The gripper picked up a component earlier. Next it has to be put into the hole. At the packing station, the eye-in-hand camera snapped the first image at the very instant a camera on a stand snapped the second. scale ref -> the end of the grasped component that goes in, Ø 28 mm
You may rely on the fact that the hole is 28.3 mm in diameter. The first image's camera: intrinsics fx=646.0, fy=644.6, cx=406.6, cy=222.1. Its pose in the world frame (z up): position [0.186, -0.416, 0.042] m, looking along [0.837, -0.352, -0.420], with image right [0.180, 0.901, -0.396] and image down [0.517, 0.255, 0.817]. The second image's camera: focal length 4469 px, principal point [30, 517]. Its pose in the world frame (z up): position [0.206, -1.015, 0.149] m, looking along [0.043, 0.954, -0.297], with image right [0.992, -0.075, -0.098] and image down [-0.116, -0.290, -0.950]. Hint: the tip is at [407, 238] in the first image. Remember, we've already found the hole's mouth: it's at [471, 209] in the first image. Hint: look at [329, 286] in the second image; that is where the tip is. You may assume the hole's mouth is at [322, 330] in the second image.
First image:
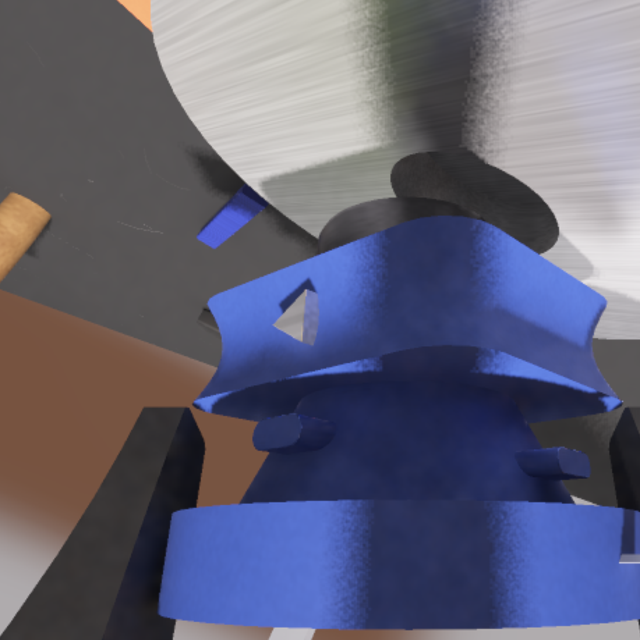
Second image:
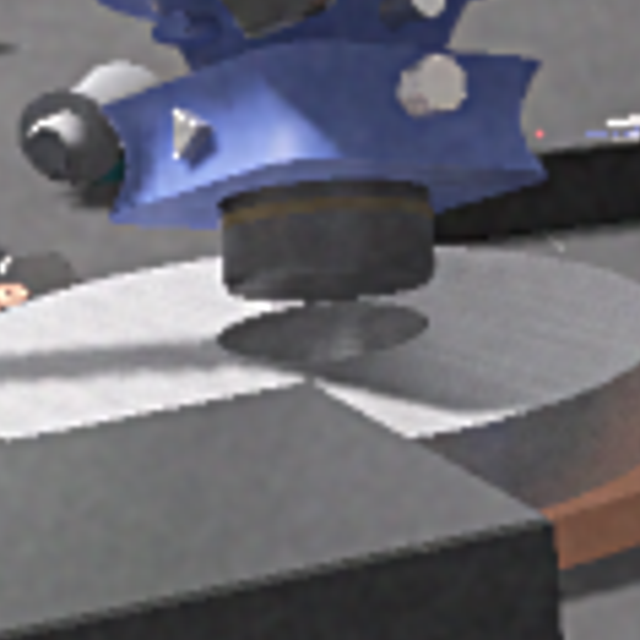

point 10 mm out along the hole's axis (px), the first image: [448, 262]
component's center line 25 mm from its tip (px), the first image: [407, 397]
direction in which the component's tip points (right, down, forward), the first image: [0.00, -0.89, 0.46]
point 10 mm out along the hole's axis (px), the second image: [316, 257]
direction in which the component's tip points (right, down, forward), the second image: [0.05, 0.99, -0.10]
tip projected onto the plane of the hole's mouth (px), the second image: [334, 345]
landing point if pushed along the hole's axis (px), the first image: [426, 198]
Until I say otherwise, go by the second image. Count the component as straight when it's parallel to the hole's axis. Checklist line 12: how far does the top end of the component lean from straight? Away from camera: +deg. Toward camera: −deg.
23°
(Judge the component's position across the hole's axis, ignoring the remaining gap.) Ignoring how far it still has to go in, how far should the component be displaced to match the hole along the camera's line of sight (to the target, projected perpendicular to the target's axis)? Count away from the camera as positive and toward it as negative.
+7.9 mm
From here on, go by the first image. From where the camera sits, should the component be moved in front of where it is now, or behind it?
in front
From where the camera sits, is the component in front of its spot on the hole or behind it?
behind
